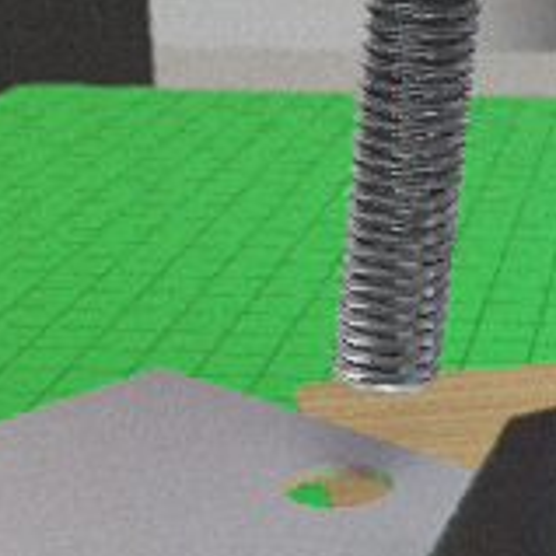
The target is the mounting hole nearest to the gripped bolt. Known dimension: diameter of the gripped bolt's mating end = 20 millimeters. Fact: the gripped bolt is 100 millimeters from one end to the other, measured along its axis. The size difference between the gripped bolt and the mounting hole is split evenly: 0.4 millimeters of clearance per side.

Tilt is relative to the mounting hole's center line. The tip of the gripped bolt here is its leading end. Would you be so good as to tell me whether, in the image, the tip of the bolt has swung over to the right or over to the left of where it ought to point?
It has swung 7° over to the left.

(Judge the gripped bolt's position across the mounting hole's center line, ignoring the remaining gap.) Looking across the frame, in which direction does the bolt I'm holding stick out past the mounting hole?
To the right.

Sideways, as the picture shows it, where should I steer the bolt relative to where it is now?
Further left

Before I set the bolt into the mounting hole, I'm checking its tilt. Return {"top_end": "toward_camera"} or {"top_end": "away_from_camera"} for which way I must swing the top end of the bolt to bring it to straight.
{"top_end": "away_from_camera"}

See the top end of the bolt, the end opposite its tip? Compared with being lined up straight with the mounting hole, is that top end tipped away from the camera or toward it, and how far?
Toward the camera, 3 degrees.

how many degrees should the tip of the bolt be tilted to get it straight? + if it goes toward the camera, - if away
+3°
